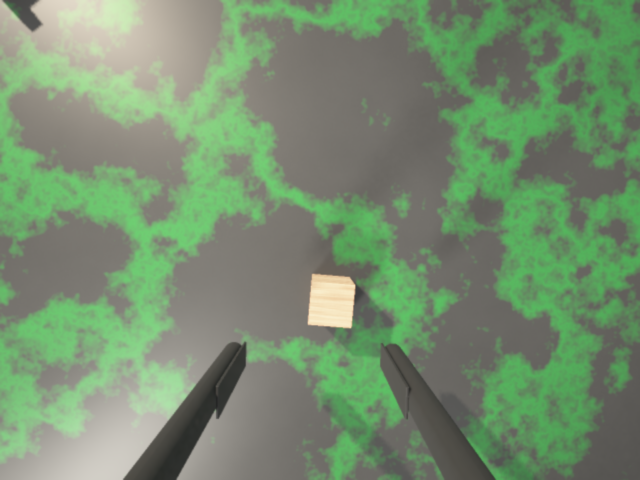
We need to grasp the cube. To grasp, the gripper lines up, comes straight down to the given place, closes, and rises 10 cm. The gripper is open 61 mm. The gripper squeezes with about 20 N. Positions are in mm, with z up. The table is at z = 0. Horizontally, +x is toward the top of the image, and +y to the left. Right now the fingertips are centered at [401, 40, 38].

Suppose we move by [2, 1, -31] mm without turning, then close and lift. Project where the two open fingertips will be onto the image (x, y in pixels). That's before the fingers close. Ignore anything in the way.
[260, 323] and [365, 324]

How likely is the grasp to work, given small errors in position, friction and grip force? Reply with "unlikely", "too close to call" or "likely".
unlikely

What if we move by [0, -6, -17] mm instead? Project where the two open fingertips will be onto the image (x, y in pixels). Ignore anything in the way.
[265, 337] and [382, 338]

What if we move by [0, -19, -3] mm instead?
[289, 350] and [419, 351]
